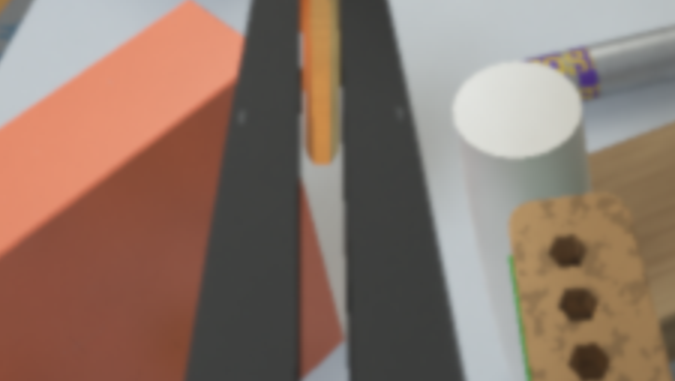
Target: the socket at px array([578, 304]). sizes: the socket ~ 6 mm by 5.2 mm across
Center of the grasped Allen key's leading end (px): (321, 153)
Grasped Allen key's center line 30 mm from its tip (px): (320, 22)
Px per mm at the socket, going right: 6.8
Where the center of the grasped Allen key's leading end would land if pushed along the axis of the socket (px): (339, 216)
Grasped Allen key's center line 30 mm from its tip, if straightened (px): (284, 17)
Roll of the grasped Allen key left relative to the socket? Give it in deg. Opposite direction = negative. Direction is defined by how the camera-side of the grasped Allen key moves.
0
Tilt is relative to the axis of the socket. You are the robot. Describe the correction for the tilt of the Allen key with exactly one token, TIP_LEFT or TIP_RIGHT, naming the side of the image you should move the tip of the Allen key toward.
TIP_RIGHT
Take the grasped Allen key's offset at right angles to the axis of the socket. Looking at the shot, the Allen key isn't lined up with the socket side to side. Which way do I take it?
Right
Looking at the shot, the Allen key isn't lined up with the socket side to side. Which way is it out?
Left
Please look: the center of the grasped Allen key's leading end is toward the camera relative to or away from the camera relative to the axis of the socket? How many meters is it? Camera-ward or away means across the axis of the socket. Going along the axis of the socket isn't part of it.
Away, 0.0223 m
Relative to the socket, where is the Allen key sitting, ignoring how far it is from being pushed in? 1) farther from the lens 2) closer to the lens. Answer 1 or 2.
1
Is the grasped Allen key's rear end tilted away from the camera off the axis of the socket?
No
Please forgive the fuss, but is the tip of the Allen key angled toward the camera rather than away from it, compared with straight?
No
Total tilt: 10°
